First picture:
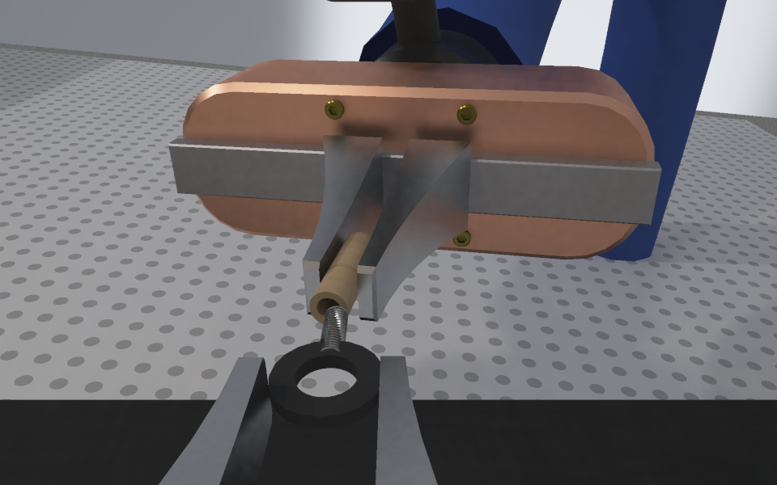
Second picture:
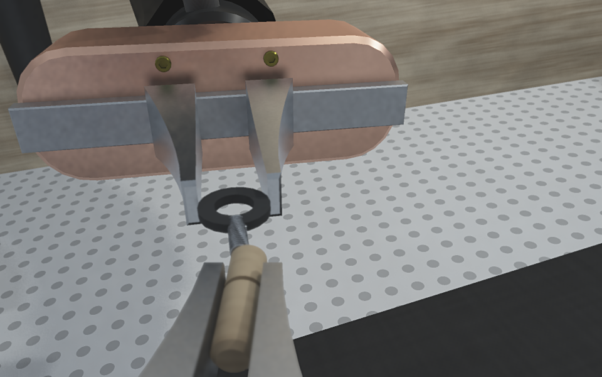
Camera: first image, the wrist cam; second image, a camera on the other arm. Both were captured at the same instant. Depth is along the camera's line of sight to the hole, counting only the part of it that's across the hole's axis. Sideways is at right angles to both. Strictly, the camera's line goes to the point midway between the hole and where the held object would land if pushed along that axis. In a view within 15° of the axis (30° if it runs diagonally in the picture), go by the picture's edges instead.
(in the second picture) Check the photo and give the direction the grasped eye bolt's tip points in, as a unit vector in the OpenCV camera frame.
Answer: [0.18, 0.47, -0.86]
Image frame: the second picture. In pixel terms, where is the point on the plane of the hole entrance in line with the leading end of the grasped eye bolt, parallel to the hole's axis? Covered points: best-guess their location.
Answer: [239, 258]
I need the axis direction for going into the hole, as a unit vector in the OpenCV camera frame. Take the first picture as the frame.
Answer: [0.20, -0.45, 0.87]
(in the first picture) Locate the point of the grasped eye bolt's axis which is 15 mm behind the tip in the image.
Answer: [328, 374]
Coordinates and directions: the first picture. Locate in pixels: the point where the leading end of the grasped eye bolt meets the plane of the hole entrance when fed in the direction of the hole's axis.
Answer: [339, 309]
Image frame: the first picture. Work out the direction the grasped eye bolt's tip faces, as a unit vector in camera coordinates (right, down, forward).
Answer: [0.01, -0.46, 0.89]
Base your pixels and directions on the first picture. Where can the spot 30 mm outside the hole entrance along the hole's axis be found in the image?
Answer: [261, 438]
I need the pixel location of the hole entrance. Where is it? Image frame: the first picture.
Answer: [328, 309]
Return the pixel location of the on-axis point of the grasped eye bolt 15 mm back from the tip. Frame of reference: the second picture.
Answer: [235, 213]
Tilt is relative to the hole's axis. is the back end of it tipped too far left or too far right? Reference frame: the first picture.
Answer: right
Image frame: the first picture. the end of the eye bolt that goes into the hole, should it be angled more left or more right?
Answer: right
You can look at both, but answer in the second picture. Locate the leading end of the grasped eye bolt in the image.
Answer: [240, 253]
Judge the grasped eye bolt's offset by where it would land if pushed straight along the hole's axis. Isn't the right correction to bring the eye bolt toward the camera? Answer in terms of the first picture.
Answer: No
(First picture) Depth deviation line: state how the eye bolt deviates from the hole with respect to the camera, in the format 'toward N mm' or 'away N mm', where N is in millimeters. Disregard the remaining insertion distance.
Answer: toward 1 mm
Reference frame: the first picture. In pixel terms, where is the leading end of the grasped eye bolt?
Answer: [336, 315]
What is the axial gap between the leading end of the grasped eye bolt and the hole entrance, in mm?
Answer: 2
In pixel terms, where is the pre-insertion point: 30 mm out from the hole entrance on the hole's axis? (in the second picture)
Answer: [261, 183]
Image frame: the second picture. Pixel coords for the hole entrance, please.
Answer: [248, 259]
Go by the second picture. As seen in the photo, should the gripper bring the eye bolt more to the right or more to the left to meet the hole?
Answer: It should bring it more to the right.
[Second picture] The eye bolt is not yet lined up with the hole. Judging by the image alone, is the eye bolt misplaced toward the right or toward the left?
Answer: Toward the left
